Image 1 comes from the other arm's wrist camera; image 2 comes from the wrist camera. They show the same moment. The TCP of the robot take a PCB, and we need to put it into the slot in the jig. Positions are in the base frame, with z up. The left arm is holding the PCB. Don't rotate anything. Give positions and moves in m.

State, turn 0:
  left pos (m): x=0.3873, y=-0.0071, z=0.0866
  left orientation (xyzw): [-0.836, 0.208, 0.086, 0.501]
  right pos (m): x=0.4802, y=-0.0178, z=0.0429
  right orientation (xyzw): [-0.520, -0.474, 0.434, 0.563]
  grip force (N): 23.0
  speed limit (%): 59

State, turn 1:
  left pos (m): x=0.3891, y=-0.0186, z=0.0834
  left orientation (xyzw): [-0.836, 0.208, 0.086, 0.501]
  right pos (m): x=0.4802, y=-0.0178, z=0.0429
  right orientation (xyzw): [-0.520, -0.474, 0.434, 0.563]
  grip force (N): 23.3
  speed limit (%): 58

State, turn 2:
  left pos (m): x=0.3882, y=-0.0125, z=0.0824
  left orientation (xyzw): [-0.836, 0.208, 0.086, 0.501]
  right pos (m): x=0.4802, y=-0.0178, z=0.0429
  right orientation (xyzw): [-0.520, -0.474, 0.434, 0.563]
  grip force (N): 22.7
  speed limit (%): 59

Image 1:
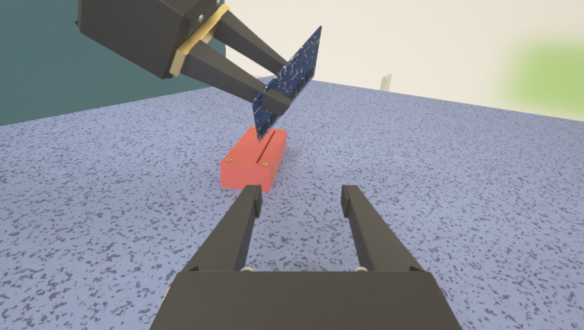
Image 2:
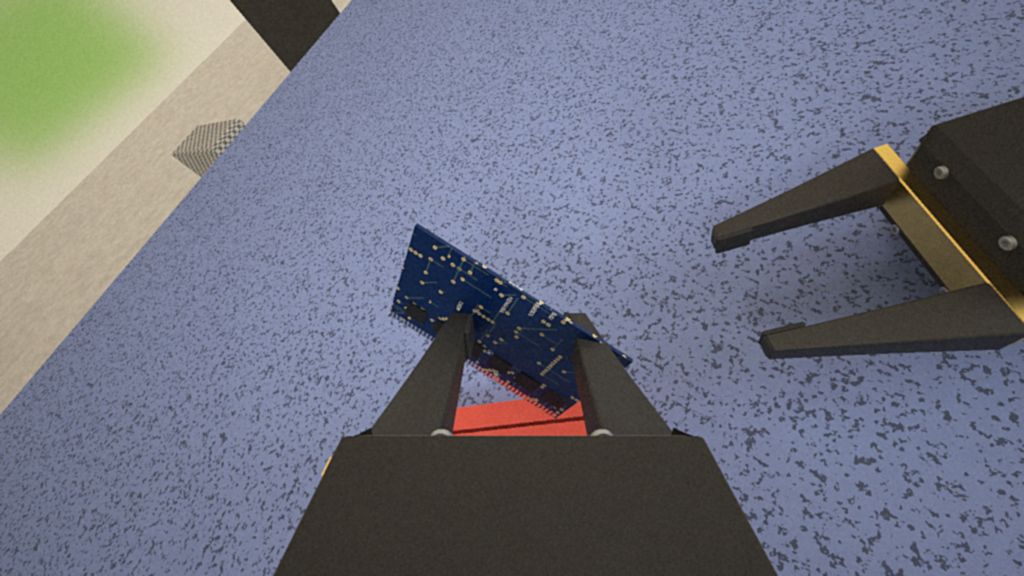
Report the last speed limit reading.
59%
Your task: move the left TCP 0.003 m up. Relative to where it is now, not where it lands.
x=0.0000, y=0.0000, z=0.0030
